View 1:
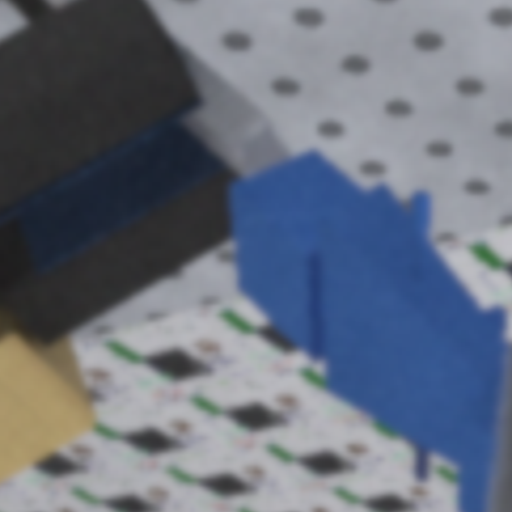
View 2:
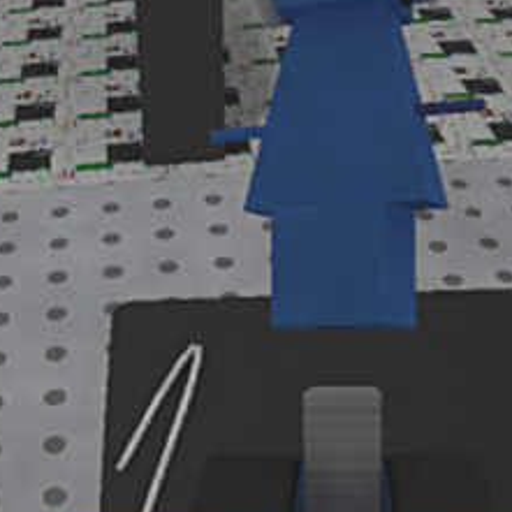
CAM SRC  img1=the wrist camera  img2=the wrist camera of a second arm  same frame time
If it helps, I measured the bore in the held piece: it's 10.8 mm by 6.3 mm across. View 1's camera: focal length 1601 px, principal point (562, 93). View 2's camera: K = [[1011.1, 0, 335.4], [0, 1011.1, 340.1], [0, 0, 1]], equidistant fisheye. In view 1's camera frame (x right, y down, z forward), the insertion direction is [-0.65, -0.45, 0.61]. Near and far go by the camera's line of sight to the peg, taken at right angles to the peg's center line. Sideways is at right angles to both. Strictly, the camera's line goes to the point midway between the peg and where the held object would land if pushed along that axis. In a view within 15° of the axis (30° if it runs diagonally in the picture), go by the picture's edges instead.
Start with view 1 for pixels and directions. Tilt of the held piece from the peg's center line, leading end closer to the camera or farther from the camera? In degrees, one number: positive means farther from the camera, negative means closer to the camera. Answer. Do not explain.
-1
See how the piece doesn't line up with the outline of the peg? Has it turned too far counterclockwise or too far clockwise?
clockwise
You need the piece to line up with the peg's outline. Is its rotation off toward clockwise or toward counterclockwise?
It's off toward clockwise.
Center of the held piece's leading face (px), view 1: (275, 219)
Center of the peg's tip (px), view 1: (268, 158)
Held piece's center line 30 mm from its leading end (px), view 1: (431, 358)
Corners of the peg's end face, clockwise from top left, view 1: (239, 148), (268, 124), (297, 168), (269, 192)
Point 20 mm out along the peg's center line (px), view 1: (363, 241)
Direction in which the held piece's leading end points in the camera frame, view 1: [-0.66, -0.45, 0.60]
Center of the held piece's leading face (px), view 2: (343, 327)
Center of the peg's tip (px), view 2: (342, 387)
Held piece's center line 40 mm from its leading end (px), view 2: (345, 37)
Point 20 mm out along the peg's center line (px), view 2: (341, 242)
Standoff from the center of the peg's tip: 8.1 mm
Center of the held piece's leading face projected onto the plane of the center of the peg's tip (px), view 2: (344, 389)
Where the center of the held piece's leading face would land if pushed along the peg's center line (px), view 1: (239, 186)
